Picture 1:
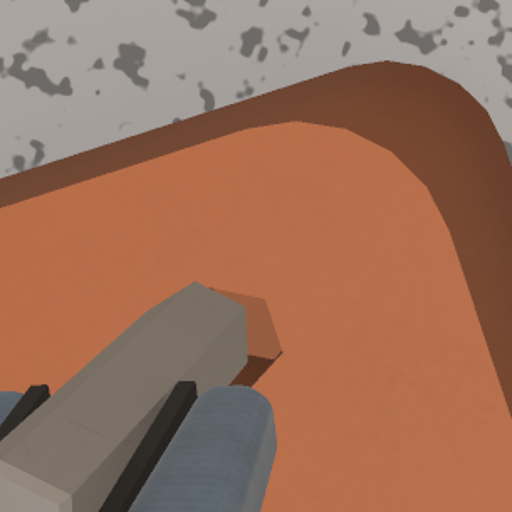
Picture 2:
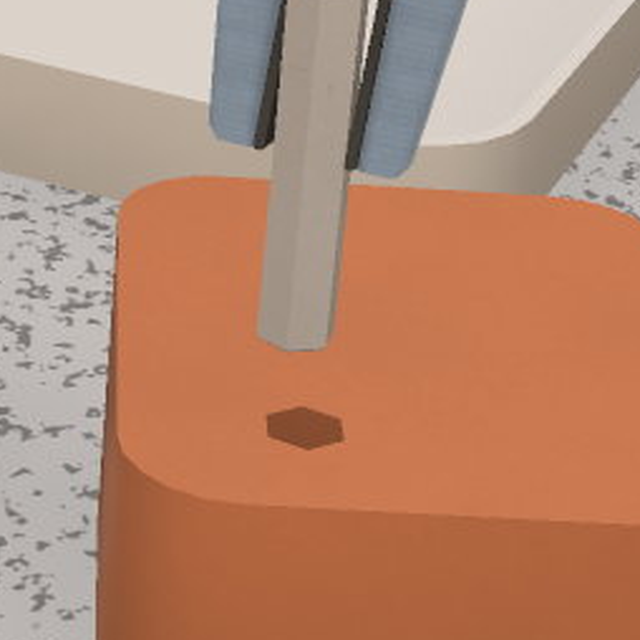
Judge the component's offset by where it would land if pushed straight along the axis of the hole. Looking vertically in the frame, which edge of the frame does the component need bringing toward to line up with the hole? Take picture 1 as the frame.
The bottom edge
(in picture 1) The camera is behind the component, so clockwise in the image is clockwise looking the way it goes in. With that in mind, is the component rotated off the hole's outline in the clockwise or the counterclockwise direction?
It's rotated off in the clockwise direction.
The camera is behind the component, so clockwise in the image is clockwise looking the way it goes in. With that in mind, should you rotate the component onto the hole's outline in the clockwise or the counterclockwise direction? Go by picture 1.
Rotate it in the counterclockwise direction.
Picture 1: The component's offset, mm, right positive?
1.1 mm
